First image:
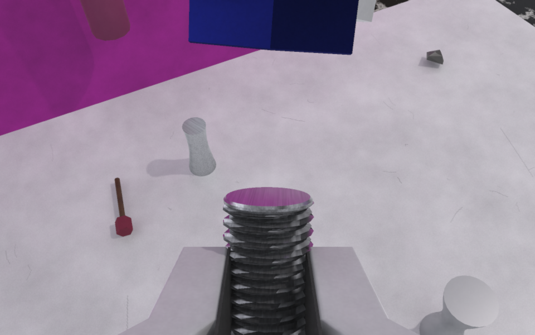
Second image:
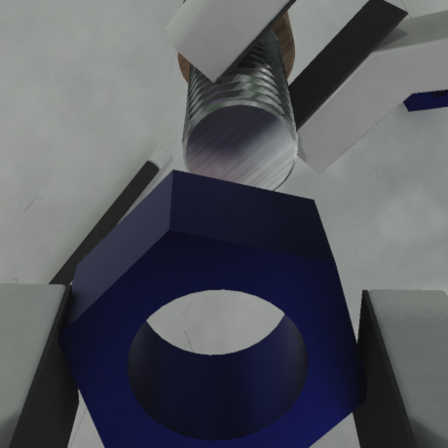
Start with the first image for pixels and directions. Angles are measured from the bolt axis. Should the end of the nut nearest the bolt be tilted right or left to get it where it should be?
right
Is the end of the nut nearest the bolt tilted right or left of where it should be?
left
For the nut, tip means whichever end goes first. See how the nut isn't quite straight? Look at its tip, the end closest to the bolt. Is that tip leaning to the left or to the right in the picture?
Left
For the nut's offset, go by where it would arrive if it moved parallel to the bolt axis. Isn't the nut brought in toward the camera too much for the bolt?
No
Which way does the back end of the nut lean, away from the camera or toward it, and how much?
Toward the camera, 7 degrees.
